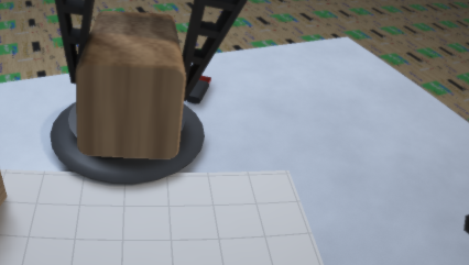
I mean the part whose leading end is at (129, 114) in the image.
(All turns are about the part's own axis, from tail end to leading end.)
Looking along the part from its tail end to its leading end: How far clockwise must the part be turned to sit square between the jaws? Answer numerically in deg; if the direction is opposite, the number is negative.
-7
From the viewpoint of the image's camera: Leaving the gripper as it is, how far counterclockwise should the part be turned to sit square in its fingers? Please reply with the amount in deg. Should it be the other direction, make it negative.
-7
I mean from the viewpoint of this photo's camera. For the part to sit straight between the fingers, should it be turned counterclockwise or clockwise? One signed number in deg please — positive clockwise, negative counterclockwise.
7
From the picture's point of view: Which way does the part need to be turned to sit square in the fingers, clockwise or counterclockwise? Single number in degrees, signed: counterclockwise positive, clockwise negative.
-7
